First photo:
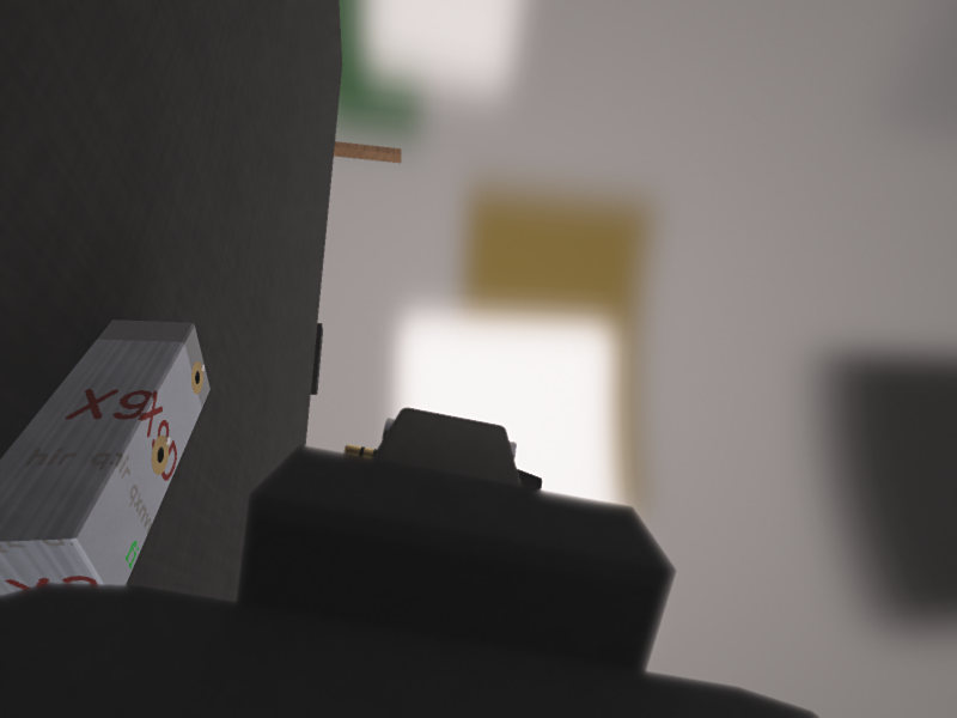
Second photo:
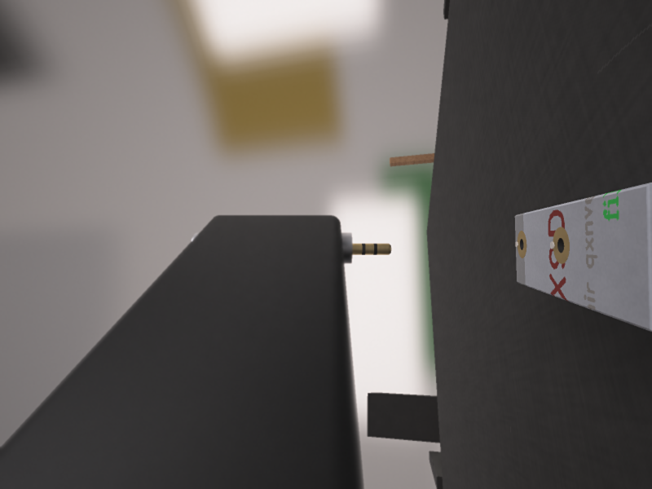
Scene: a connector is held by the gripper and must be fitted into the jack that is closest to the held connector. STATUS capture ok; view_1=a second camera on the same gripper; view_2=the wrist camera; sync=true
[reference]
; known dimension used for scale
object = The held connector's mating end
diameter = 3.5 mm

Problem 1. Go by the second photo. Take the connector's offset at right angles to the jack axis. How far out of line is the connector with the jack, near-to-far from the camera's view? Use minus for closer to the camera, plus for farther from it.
+1.7 mm

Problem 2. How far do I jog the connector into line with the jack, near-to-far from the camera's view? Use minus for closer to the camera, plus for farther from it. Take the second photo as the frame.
-1.7 mm

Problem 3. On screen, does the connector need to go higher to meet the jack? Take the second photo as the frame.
No

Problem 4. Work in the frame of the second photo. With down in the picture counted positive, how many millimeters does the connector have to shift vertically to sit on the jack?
0.7 mm

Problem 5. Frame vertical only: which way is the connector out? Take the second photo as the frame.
Toward the top

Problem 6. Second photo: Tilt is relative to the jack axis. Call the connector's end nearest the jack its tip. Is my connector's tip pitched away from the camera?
Yes.

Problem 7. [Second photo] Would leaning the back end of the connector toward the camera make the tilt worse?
Yes

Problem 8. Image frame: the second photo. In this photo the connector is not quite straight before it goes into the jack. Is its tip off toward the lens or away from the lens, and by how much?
Away from the lens, 12.8°

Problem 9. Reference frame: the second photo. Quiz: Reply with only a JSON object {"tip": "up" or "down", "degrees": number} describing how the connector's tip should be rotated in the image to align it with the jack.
{"tip": "up", "degrees": 2.1}
